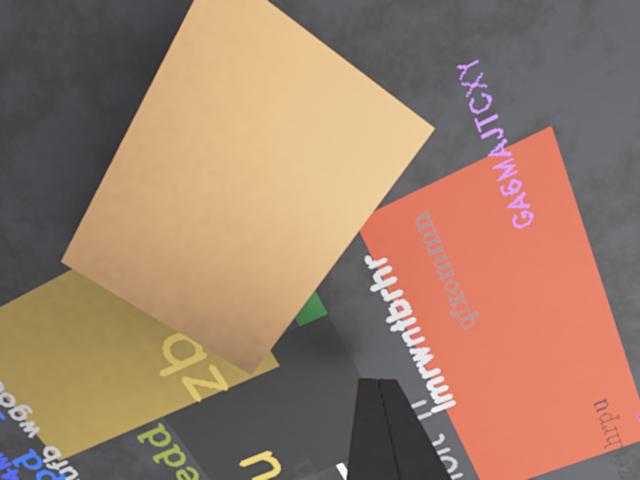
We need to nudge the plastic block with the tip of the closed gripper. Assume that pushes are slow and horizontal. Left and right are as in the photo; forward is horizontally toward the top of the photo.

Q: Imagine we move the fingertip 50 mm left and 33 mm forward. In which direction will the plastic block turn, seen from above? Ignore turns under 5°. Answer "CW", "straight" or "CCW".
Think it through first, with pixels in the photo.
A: The push goes from (376, 389) to (227, 299).
In the photo, it goes mostly left.
The center of mass is at (250, 192).
The push's line passes below the center of mass.
Pushing left, below the center of mass, turns it clockwise.
Answer: CW

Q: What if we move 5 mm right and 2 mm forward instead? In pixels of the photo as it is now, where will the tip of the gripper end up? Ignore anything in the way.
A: (392, 384)

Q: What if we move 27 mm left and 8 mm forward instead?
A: (299, 368)
